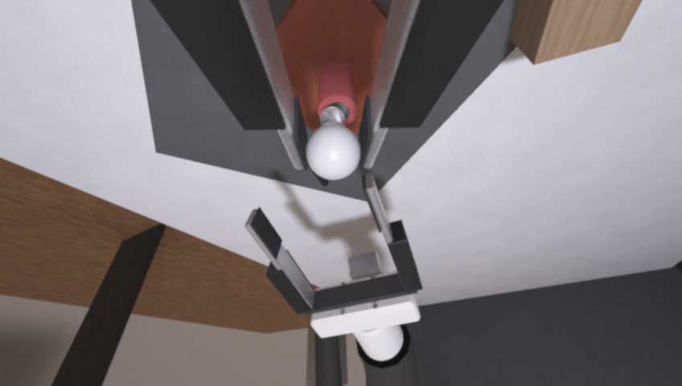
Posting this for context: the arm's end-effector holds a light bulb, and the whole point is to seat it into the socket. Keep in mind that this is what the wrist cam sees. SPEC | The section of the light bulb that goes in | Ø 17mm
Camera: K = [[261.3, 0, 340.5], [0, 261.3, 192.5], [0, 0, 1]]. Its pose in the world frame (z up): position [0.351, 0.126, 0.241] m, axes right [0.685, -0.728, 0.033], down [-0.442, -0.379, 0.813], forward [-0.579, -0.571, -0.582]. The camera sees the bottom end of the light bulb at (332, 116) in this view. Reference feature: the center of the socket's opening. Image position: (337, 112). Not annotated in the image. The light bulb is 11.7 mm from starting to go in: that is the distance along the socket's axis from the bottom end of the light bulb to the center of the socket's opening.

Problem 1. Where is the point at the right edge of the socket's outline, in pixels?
(350, 112)
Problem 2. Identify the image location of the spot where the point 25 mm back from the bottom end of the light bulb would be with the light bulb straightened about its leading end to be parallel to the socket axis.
(333, 141)
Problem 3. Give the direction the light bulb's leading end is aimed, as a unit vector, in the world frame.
[-0.05, -0.04, -1.00]
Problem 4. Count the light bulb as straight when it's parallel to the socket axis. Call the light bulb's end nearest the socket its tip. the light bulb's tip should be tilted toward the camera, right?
yes
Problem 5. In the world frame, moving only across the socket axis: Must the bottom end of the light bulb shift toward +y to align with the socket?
no
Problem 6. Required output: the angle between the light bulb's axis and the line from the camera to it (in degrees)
34
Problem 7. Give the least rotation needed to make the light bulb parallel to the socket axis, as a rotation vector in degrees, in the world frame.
[2, -3, 0]
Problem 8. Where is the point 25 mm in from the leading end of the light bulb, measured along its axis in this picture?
(333, 139)
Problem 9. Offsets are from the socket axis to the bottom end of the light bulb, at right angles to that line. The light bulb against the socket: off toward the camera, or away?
toward the camera
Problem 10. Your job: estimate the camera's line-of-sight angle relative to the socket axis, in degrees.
37
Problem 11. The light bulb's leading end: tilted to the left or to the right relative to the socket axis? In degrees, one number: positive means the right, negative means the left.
0
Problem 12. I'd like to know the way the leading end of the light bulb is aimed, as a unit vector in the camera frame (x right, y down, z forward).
[-0.04, -0.77, 0.63]
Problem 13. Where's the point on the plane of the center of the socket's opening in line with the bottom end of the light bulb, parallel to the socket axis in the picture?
(332, 106)
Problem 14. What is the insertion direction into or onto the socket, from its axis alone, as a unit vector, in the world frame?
[0.00, 0.00, -1.00]
